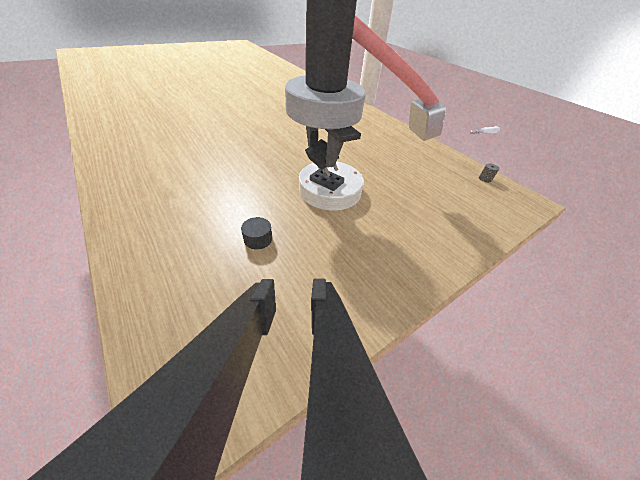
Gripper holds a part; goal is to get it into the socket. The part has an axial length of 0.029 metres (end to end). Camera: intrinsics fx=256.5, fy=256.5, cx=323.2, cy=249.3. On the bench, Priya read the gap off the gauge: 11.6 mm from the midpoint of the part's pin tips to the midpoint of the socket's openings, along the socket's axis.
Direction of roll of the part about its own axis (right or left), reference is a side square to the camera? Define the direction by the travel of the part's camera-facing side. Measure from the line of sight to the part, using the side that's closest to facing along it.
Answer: Right
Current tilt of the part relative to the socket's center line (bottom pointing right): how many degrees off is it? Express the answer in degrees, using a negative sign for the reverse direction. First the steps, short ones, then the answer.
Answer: Bottom at (328, 168)
20 mm back along its center line: (322, 155)
If it were straight, that would be at (329, 153)
The difference has a component of 6.9 px left
At about 0.84 px/mm, that's 6.9 / 0.84 = 8.2 mm
Its tail end leans asin(8.2 / 20) = 24° that way, so its bottom points right
Final answer: 24
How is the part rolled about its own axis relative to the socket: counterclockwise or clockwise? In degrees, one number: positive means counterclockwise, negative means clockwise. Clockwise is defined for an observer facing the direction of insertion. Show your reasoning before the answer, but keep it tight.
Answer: Across its bottom, its midline runs from (322, 172) to (333, 165)
Matched to the socket, that would run from (324, 173) to (331, 164)
So it's rolled about 27° clockwise
Final answer: -27
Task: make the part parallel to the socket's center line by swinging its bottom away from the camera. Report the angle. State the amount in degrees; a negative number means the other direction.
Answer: -6
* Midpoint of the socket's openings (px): (327, 177)
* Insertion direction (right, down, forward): [-0.07, 0.66, 0.75]
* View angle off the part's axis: 57°
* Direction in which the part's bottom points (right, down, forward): [0.35, 0.57, 0.74]
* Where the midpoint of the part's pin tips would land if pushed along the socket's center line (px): (327, 176)
